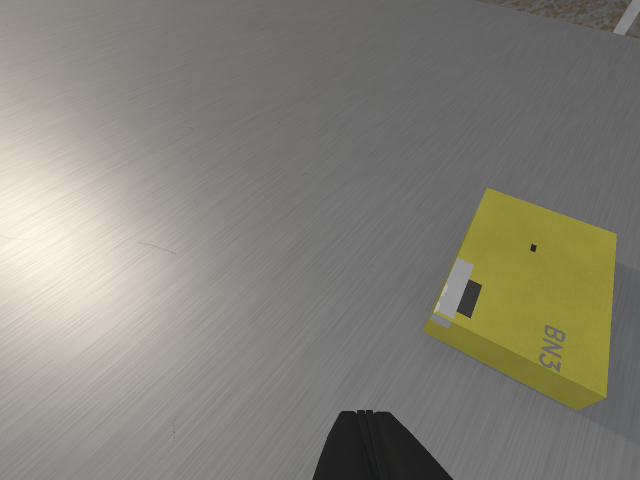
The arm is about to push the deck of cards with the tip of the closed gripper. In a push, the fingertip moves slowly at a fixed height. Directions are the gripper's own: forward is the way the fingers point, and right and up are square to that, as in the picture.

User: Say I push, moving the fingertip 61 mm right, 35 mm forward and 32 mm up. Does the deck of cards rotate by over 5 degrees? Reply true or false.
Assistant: false

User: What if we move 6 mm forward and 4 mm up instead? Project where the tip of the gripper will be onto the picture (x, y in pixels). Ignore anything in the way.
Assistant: [362, 408]
